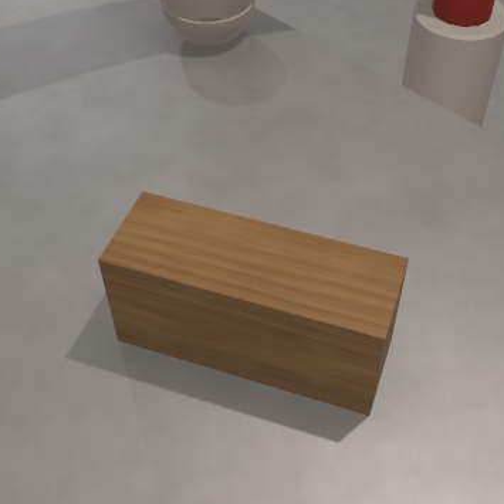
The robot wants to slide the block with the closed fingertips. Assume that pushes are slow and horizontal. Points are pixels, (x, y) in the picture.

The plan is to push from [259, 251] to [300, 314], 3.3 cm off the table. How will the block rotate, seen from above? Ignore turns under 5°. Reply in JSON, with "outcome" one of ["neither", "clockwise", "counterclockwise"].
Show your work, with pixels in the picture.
In the picture, it goes mostly down.
The center of mass is at [254, 302]. Projected to the push's height, it's at [254, 308].
The push's line passes right of the center of mass.
Pushing down, right of the center of mass, turns it clockwise.
Answer: {"outcome": "clockwise"}
